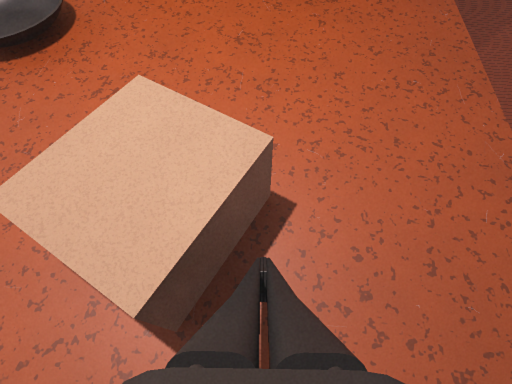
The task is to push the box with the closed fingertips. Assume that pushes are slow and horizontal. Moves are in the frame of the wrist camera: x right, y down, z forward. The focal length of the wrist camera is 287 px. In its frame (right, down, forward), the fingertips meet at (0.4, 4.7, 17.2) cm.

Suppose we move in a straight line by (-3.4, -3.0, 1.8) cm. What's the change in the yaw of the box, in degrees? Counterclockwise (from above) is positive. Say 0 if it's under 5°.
10

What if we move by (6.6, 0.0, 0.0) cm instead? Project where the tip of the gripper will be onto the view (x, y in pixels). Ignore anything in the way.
(372, 270)

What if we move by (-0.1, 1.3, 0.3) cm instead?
(261, 290)

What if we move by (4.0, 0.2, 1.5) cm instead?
(324, 267)
